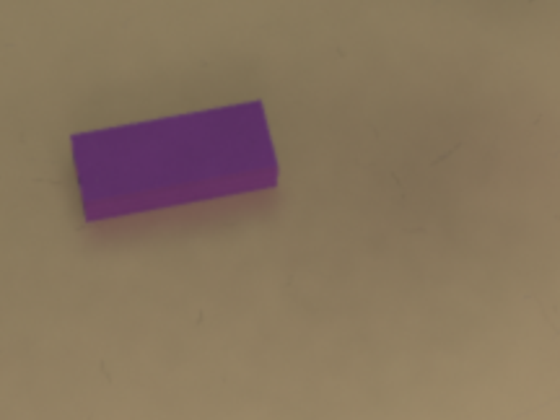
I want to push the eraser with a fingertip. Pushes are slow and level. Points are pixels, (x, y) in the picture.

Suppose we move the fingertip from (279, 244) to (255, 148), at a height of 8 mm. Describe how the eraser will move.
It slides, and turns counterclockwise by about 35° (seen from above).

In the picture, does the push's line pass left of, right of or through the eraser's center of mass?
Right of it

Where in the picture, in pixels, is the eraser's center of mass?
(174, 160)

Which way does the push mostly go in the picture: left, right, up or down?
up
